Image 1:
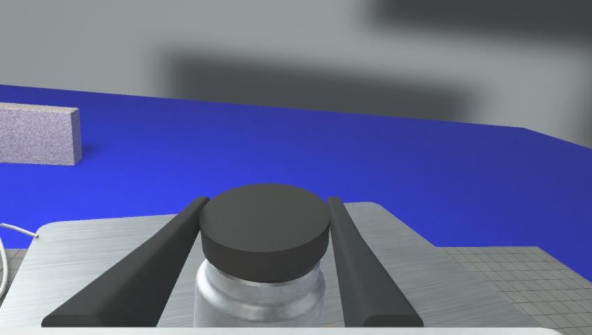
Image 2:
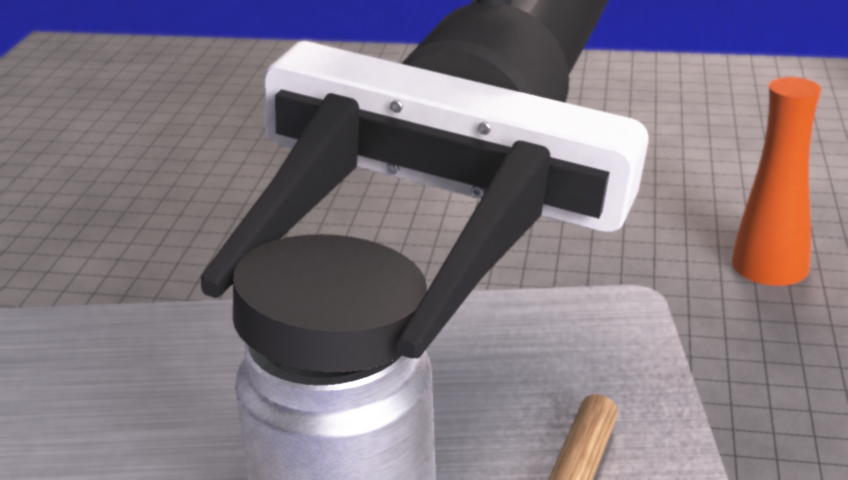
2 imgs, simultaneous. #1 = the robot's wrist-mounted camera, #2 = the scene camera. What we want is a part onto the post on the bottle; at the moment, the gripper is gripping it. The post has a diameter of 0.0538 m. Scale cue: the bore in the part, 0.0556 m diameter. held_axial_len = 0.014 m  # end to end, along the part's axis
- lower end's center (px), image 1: [266, 237]
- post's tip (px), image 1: [264, 249]
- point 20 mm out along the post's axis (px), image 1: [268, 211]
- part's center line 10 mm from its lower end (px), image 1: [265, 219]
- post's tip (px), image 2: [330, 334]
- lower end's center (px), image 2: [328, 318]
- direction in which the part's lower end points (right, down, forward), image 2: [-0.10, 0.88, 0.46]
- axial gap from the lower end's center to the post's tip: 6 mm
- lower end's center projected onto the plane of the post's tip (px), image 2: [329, 335]
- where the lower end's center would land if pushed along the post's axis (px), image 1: [265, 249]
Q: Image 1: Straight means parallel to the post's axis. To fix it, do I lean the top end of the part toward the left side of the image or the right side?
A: Right side
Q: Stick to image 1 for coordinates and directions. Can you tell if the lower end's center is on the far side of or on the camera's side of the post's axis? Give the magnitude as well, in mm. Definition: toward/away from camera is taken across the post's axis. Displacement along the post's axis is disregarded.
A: 0 mm
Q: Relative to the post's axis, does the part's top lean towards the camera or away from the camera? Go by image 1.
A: towards
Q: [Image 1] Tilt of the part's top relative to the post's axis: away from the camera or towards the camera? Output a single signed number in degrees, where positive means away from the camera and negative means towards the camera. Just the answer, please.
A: -5.5
